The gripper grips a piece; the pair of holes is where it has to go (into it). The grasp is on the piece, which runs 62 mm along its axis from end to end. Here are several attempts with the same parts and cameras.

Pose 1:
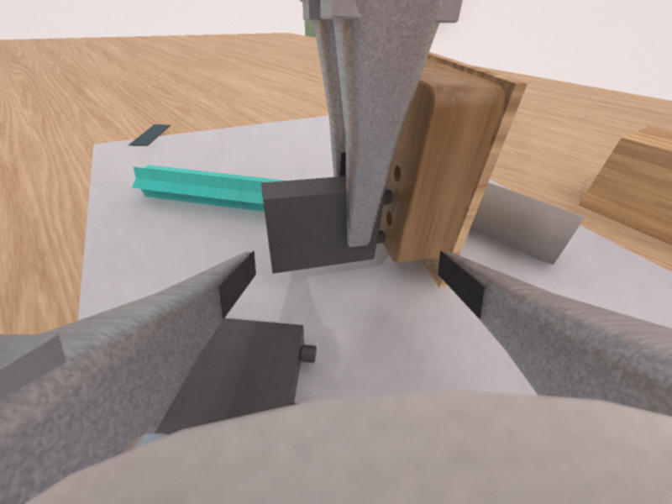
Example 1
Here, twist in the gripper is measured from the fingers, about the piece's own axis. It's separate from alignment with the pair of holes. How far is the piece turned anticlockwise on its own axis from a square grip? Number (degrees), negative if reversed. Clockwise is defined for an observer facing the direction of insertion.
-4.7

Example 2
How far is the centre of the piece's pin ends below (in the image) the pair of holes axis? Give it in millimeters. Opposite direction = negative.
10

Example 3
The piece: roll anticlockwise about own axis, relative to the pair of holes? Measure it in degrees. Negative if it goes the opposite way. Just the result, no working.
-1.0

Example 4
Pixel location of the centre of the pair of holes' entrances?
[393, 197]

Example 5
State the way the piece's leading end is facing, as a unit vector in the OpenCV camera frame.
[0.97, -0.13, 0.22]

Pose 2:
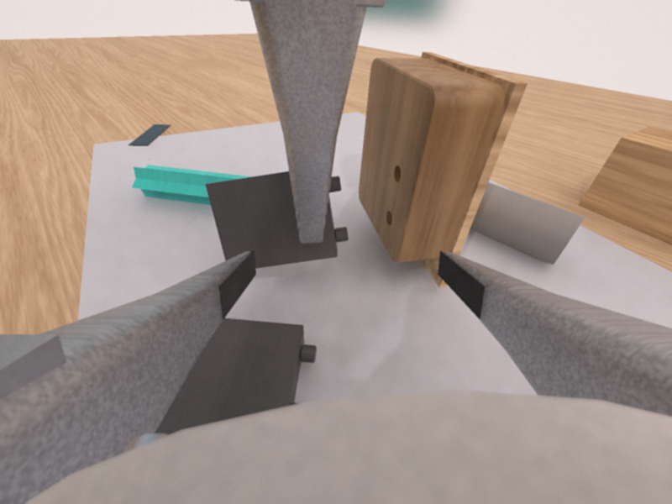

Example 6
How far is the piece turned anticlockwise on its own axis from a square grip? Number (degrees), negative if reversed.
24.3

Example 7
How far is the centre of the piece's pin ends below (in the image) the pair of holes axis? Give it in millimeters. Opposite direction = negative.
4

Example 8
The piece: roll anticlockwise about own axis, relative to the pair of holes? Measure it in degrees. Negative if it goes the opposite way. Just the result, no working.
24.6

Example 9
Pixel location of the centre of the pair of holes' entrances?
[393, 197]

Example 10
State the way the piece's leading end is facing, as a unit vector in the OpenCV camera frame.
[0.99, -0.14, -0.04]
